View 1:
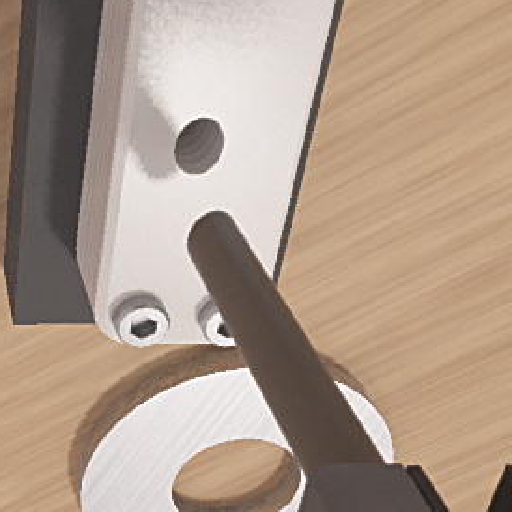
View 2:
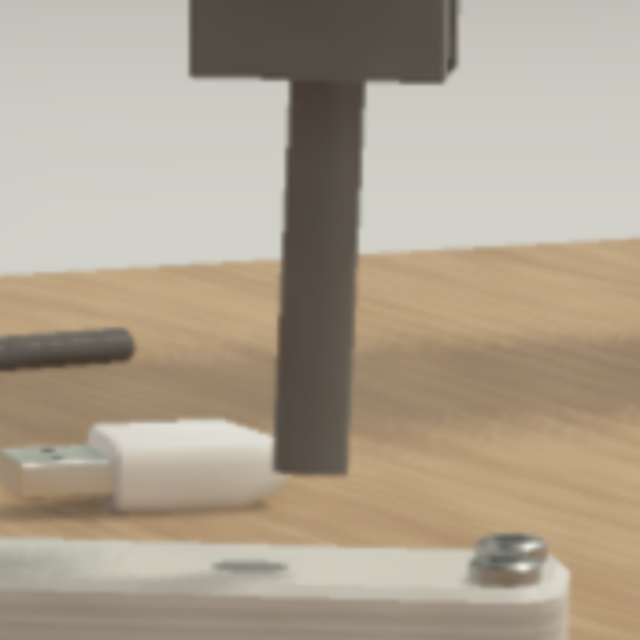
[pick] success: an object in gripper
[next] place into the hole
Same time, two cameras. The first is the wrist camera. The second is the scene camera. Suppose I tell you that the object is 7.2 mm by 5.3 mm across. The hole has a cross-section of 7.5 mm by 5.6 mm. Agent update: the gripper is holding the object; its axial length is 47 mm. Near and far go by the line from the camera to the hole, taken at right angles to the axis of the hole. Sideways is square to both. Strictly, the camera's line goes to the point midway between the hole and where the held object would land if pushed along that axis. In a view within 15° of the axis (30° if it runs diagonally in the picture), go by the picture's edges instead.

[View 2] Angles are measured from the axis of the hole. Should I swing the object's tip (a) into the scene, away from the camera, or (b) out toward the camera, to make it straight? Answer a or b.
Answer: a

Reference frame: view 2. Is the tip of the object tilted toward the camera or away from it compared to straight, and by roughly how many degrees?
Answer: Toward the camera, 2°

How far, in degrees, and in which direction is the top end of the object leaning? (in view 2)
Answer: 2° to the right

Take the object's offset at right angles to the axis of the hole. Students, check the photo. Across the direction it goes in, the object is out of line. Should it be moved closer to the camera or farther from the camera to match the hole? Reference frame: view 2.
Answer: Farther

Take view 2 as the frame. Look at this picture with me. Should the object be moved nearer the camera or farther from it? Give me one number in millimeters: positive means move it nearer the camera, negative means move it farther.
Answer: -1.3 mm

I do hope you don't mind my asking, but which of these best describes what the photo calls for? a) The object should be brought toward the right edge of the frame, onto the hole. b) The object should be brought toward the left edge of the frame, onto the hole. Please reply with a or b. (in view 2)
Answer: b

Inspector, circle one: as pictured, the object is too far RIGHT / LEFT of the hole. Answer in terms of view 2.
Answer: Right
